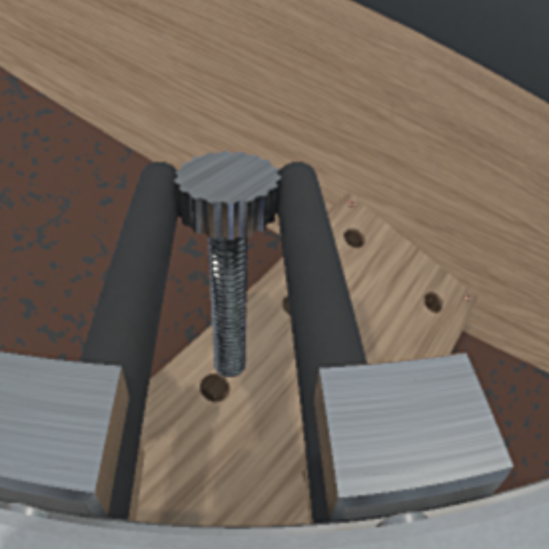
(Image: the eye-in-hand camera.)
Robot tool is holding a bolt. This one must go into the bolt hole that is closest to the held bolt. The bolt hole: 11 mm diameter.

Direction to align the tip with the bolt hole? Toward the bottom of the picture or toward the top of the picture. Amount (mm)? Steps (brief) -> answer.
Tip at (229, 366), bolt hole at (215, 387)
Gap along the axis ≈ 24.5 mm
Pushed straight in, it lands at (213, 386)
Its miss has a component of 1.5 px toward the top of the picture
Scale that way ≈ 2.64 px/mm
Offset = 1.5 / 2.64 = 0.6 mm
So: 0.6 mm down
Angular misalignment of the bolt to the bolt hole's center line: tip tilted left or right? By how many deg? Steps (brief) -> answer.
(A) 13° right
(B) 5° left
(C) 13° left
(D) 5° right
Tip at (229, 366)
50 mm back along its center line: (228, 239)
If it were straight, that would be at (282, 300)
The difference has a component of 48.1 px left
At about 4.14 px/mm, that's 48.1 / 4.14 = 11.6 mm
Its top leans asin(11.6 / 50) = 13° that way, so its tip points right
So: A
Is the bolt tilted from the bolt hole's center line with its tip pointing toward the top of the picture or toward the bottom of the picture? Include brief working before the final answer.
Tip at (229, 366)
50 mm back along its center line: (228, 239)
If it were straight, that would be at (282, 300)
The difference has a component of 64.6 px toward the top of the picture
At about 3.68 px/mm, that's 64.6 / 3.68 = 17.6 mm
Its top leans asin(17.6 / 50) = 21° that way, so its tip points toward the bottom of the picture
So: down
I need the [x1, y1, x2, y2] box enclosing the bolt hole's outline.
[199, 373, 230, 402]
